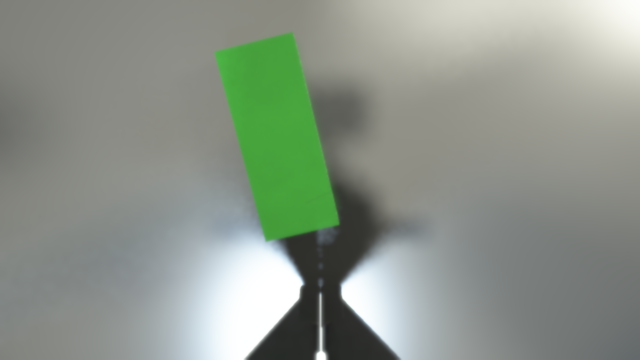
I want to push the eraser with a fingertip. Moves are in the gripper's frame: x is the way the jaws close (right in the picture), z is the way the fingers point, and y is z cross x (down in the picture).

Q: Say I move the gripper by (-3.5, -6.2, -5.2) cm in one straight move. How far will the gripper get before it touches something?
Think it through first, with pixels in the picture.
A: Path of the gripper's tip: (320, 298) to (110, 110)
Height above the table: 0.4 cm to 5.9 cm
Nothing is in the way.
Answer: All the way
